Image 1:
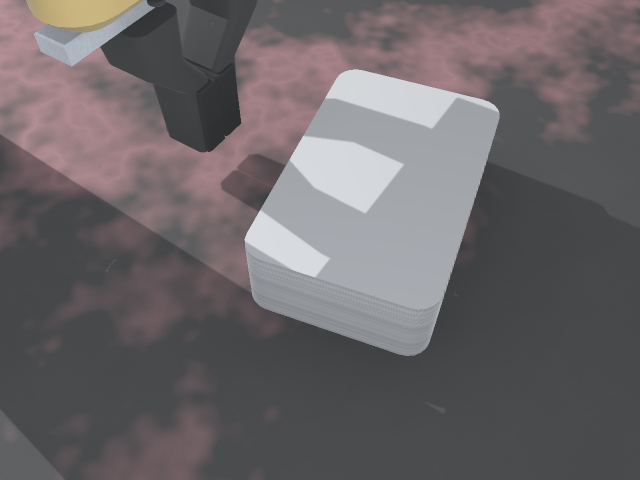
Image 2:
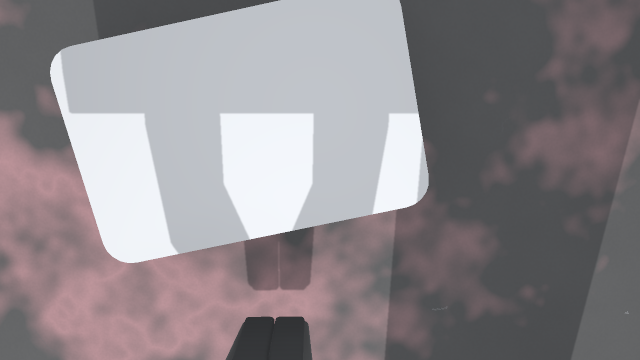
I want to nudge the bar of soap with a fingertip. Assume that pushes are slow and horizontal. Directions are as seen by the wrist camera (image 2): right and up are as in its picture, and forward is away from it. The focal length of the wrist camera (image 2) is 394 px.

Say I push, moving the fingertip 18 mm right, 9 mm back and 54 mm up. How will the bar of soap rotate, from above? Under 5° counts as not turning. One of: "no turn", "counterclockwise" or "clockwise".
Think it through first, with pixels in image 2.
The push goes from [275, 345] to [336, 170].
In image 2, it goes mostly up.
The center of mass is at [252, 127].
The push's line passes right of the center of mass.
Pushing up, right of the center of mass, turns it counterclockwise.
Answer: counterclockwise
